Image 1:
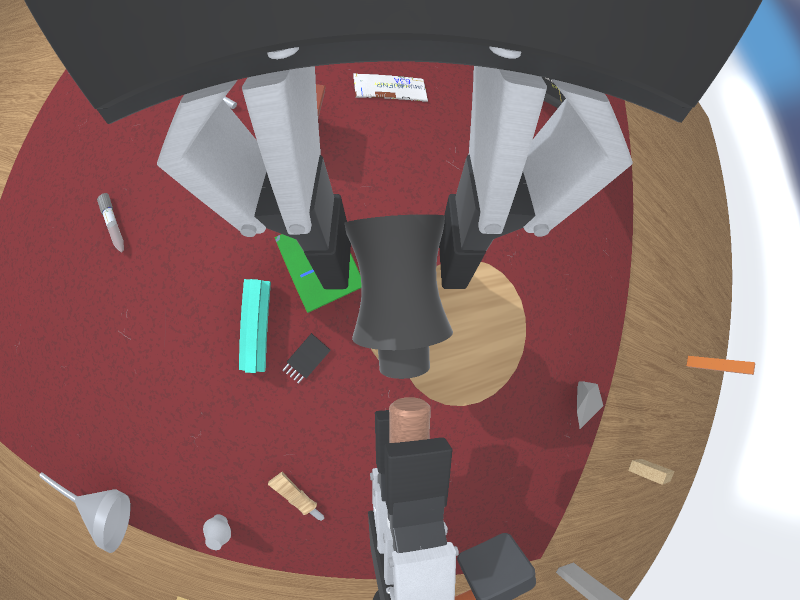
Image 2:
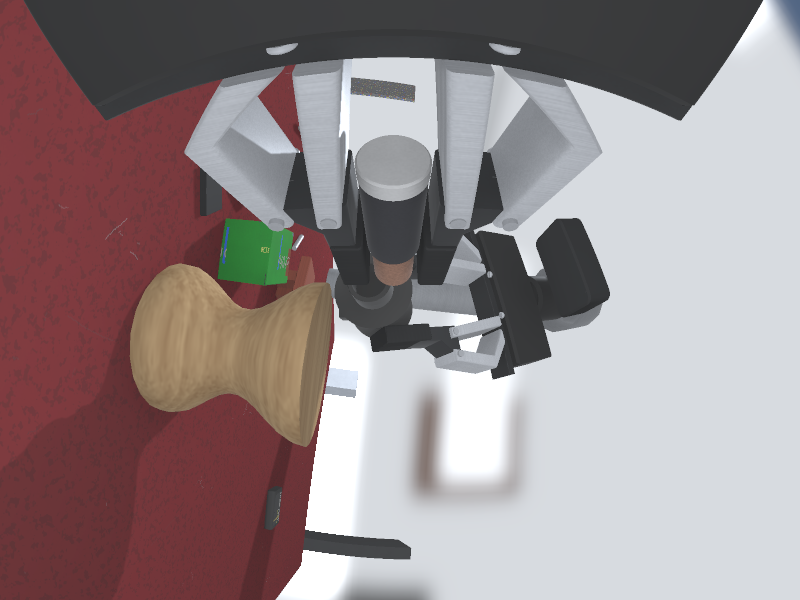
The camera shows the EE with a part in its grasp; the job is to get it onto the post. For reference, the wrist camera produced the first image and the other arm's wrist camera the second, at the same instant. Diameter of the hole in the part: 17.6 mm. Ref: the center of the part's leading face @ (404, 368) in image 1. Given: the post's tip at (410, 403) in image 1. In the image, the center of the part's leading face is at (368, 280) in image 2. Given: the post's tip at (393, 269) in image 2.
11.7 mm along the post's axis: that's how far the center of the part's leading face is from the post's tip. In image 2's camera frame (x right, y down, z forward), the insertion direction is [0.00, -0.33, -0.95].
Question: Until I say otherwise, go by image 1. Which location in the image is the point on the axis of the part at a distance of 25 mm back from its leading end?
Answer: (401, 313)

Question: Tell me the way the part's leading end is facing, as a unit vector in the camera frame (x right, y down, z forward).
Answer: [0.07, 0.98, 0.17]

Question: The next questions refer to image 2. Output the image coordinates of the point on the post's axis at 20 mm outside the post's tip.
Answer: (393, 285)

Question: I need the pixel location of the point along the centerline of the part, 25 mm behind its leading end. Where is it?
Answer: (374, 293)

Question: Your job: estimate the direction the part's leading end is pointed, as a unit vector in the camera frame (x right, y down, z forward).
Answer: [-0.06, -0.25, -0.97]

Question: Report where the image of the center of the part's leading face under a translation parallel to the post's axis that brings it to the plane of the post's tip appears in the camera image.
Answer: (367, 270)

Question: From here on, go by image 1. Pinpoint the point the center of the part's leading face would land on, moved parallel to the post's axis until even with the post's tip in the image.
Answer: (404, 393)

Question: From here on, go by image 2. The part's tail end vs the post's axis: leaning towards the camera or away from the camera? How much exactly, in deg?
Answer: 4 degrees away

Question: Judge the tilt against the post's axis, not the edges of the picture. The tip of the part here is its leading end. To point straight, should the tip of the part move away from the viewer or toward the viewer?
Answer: away

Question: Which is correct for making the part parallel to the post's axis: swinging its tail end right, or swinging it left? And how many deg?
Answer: 4 degrees left

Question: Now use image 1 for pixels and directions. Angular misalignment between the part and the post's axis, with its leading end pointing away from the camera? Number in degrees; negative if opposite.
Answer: 4

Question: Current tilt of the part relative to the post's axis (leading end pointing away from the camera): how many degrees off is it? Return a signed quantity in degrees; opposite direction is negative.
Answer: 4
